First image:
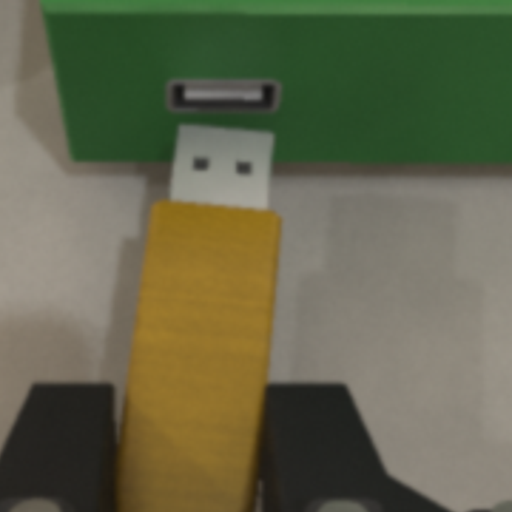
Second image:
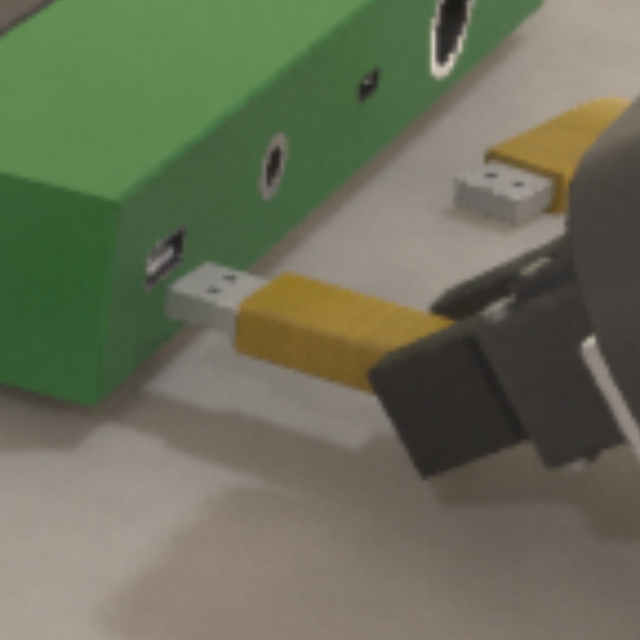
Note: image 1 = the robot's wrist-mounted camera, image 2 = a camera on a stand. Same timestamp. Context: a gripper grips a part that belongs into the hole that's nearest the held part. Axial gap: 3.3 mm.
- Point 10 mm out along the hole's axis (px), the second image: [230, 274]
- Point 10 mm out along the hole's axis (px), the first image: [223, 165]

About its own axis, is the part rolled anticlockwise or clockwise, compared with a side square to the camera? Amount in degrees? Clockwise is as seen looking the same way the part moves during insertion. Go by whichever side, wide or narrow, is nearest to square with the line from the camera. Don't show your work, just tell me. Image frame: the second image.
25° anticlockwise
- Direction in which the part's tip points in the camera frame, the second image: [-0.87, -0.28, 0.40]

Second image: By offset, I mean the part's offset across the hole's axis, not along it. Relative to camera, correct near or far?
Near

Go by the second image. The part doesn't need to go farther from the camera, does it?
No, it doesn't.
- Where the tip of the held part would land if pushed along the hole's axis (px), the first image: [225, 115]

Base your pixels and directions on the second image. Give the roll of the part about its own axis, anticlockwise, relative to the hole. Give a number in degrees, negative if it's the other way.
0
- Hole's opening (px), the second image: [165, 257]

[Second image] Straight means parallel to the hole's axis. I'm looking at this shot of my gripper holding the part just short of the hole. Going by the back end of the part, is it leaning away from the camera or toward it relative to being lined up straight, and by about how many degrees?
Toward the camera, 6°

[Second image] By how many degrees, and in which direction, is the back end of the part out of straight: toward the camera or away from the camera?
6°, toward the camera
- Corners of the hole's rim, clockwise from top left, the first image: [171, 83], [275, 83], [272, 109], [172, 108]
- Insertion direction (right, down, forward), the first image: [0.00, -0.93, 0.36]
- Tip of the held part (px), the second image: [184, 288]
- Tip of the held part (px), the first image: [226, 137]

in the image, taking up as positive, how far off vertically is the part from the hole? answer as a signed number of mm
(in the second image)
-4 mm

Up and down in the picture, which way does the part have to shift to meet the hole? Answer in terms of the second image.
Up
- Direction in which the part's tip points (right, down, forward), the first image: [0.11, -0.93, 0.36]
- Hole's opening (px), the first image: [223, 96]
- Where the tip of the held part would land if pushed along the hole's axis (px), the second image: [163, 282]

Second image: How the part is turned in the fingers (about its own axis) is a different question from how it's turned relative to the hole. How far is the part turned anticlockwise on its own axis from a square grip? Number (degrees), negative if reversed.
0
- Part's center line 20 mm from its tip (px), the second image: [310, 326]
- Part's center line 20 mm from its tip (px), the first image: [209, 278]

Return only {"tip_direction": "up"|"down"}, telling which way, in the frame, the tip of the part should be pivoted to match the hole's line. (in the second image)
{"tip_direction": "down"}

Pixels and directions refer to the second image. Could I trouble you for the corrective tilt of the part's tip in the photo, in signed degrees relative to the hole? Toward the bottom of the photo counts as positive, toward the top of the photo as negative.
+2°
